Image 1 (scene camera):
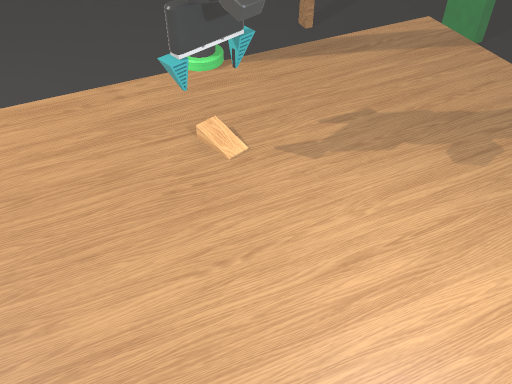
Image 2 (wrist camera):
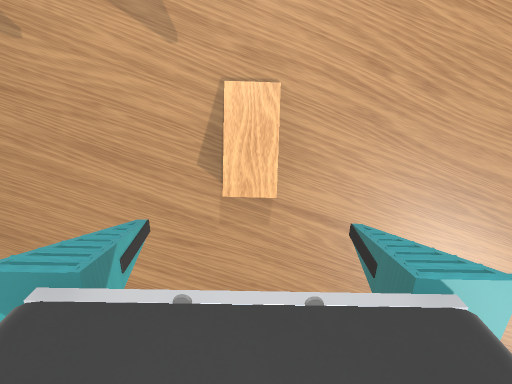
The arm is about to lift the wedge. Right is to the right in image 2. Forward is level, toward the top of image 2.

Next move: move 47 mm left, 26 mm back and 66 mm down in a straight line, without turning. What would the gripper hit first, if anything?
Nothing
